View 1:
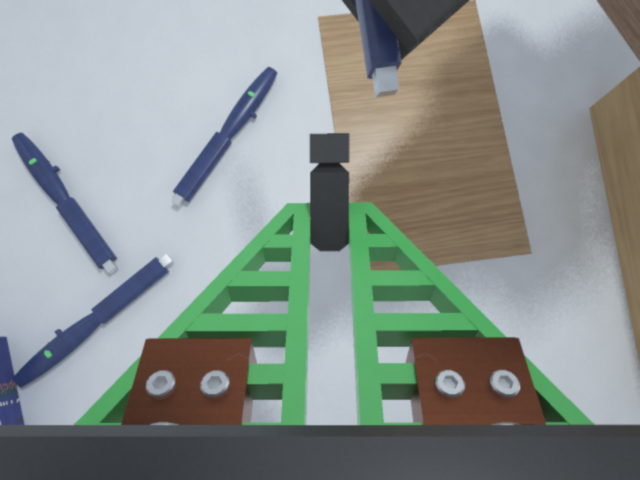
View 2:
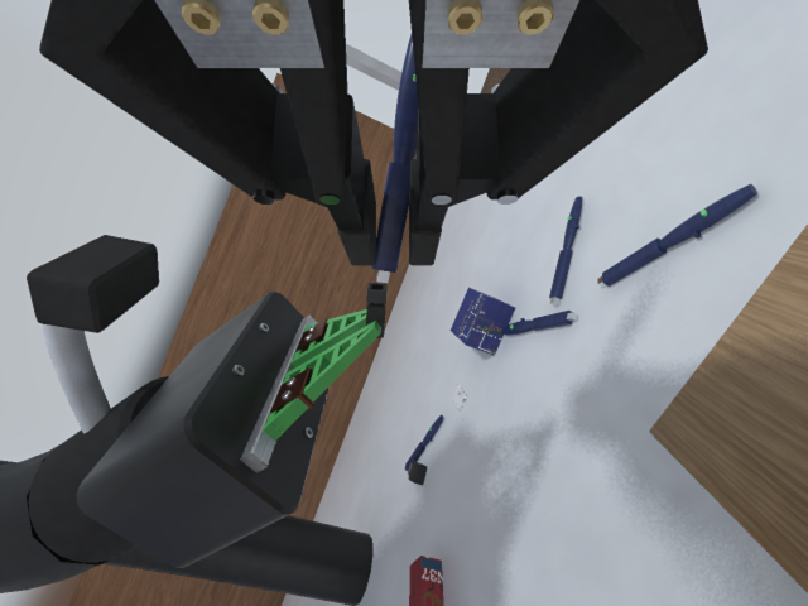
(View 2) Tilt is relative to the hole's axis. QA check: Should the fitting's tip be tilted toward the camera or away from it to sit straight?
The tip should be tilted 8.3° away from the camera.

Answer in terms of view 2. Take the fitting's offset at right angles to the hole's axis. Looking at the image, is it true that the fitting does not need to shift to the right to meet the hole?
Yes

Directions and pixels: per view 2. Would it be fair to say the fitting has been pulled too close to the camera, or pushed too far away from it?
pulled

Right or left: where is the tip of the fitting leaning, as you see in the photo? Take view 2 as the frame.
left
